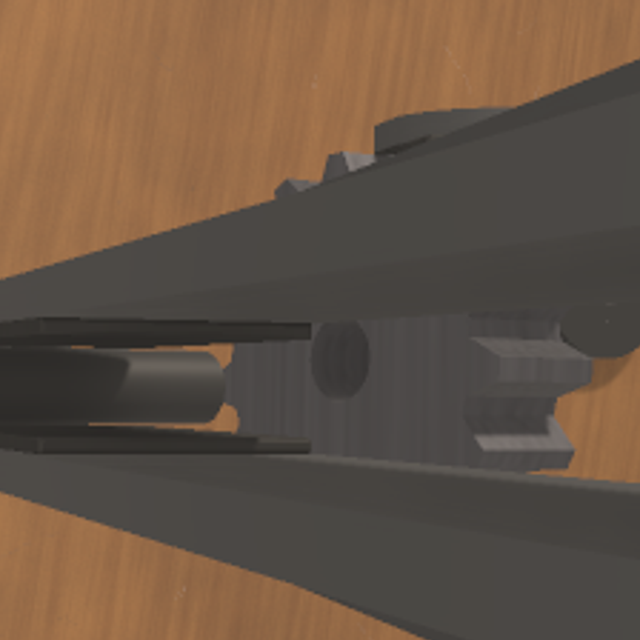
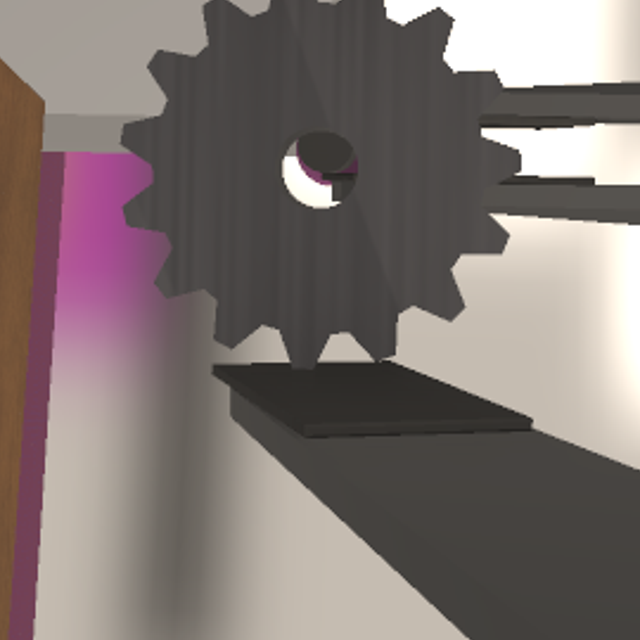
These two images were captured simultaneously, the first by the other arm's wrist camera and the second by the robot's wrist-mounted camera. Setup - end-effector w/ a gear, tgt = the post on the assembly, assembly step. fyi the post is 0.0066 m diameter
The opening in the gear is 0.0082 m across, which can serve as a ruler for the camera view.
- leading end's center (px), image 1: (339, 358)
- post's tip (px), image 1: (202, 387)
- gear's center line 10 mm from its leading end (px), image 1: (416, 361)
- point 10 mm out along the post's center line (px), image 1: (287, 388)
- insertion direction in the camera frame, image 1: [-0.87, -0.01, -0.49]
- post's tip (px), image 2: (325, 145)
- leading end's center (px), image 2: (321, 169)
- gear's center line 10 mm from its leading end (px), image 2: (317, 168)
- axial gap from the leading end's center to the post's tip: 16.1 mm
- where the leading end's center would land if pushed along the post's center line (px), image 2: (326, 169)
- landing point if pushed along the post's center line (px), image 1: (204, 355)
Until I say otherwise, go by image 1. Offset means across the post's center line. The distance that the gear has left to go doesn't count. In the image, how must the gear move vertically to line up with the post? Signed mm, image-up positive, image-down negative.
-2.9 mm
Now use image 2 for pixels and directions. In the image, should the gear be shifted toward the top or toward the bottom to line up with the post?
Toward the top
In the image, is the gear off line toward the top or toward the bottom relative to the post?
Toward the bottom
